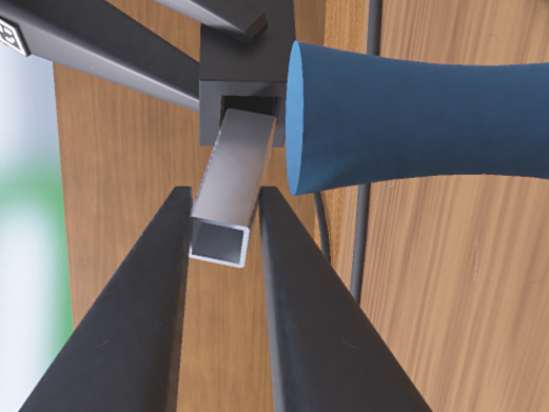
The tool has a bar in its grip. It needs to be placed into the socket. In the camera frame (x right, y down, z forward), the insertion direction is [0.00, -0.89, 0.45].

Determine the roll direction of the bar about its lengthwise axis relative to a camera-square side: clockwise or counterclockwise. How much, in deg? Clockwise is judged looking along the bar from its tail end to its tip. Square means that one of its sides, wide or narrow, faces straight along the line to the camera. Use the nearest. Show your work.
Across its tip, its midline runs from (225, 128) to (273, 137)
Square to the camera, that would run from (225, 125) to (273, 139)
So it's rolled about 7° counterclockwise
Answer: 7° counterclockwise
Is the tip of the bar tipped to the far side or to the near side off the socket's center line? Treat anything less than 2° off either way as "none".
far side
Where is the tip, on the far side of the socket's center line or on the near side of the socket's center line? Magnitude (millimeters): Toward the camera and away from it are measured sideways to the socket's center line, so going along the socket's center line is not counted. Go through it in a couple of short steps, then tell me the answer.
Tip at (249, 132), socket at (249, 113)
Gap along the axis ≈ 4.1 mm
Pushed straight in, it lands at (249, 121)
Its miss has a component of 7.7 px to the far side
Scale that way ≈ 1.88 px/mm
Offset = 7.7 / 1.88 = 4.1 mm
Answer: 4.1 mm to the far side
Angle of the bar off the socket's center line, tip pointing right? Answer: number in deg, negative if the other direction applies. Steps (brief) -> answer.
Tip at (249, 132)
30 mm back along its center line: (230, 198)
If it were straight, that would be at (251, 222)
The difference has a component of 19.9 px left
At about 3.65 px/mm, that's 19.9 / 3.65 = 5.5 mm
Its tail end leans asin(5.5 / 30) = 11° that way, so its tip points right
Answer: 11
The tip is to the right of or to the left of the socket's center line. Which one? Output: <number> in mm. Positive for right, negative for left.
-0.2
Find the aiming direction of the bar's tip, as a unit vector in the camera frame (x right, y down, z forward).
[0.20, -0.66, 0.72]
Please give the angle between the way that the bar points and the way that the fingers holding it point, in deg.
17
